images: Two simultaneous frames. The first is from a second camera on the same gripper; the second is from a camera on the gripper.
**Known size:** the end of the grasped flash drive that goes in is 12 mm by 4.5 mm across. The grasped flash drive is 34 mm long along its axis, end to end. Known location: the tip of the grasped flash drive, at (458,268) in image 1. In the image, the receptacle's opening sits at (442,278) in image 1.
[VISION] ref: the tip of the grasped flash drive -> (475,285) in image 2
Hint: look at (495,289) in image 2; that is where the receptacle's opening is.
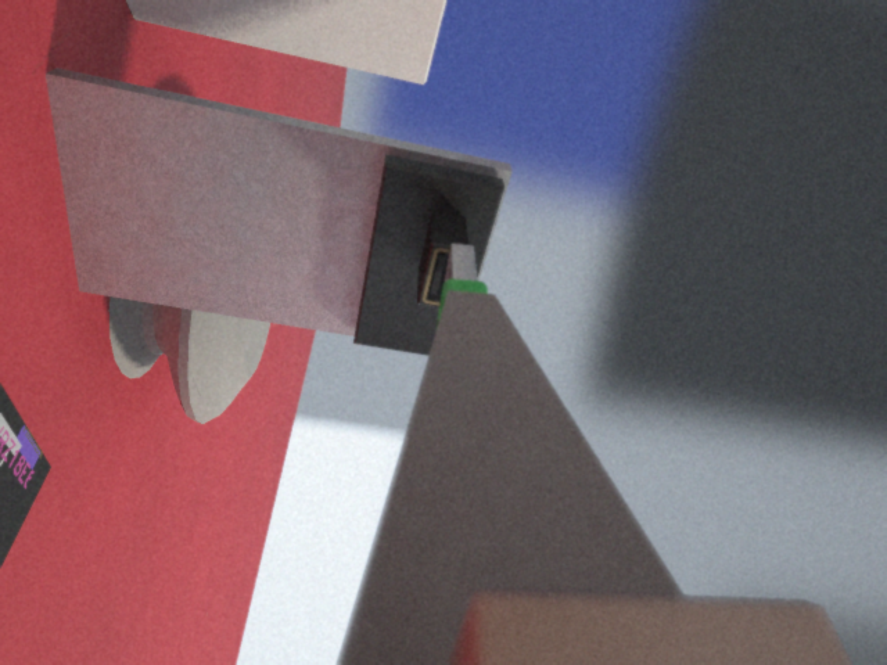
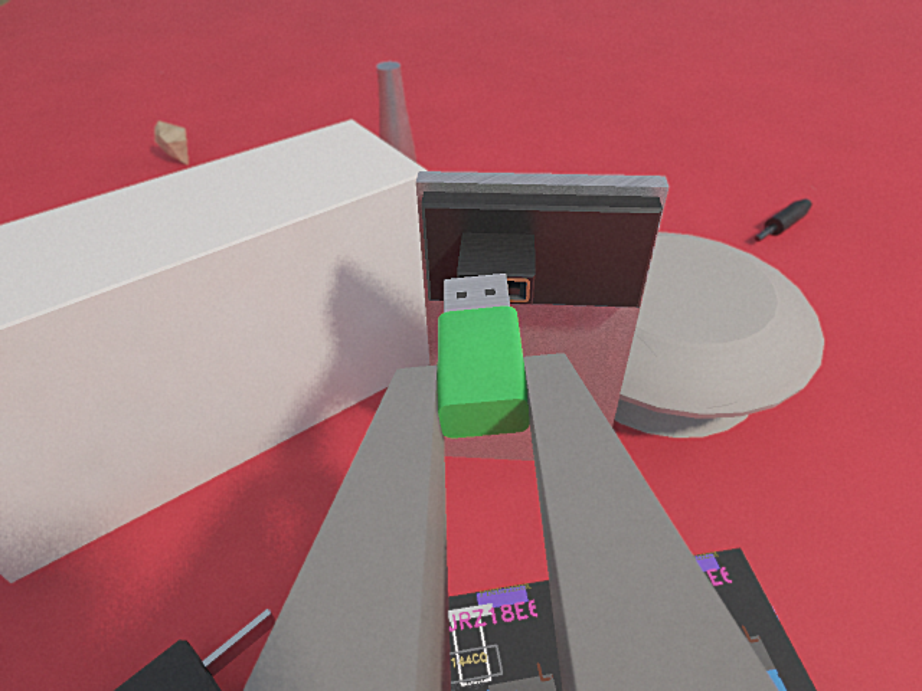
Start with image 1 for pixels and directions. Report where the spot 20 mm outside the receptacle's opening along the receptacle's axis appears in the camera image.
(444,337)

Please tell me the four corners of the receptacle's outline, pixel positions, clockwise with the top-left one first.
(437,250), (460,254), (447,304), (425,300)

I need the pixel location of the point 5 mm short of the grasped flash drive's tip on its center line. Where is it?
(459,284)

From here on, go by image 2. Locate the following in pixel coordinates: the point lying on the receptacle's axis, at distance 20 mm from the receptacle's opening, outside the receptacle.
(491,360)

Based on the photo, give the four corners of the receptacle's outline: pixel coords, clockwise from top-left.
(464,279), (527,281), (525,300), (464,298)

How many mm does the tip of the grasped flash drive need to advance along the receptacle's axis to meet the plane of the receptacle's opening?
1.6 mm

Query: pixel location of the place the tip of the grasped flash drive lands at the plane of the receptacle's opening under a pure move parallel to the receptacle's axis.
(476,279)

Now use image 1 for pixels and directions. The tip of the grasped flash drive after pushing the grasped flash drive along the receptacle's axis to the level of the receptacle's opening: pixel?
(457,264)

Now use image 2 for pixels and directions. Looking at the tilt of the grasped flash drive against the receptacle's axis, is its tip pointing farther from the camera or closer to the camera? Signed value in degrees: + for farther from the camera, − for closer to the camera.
+2

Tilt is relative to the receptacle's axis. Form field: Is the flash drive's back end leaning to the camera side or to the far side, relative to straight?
The back end leans 2° to the camera side.

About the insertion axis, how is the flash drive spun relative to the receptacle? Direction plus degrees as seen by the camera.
CCW 5°

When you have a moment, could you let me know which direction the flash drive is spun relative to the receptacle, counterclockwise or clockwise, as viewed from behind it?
Counterclockwise

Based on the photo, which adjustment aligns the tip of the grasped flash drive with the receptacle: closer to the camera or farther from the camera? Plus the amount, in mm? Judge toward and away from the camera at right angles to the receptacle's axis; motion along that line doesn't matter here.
farther, 2.1 mm

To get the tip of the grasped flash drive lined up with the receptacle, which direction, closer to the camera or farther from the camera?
farther

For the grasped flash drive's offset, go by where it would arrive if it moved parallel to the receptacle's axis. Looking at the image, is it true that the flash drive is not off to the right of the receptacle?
Yes

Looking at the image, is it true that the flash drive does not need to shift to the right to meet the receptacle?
No

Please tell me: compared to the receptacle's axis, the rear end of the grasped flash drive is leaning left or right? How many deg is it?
right, 5°

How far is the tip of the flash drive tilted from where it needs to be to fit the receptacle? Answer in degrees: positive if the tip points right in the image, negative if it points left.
-5°
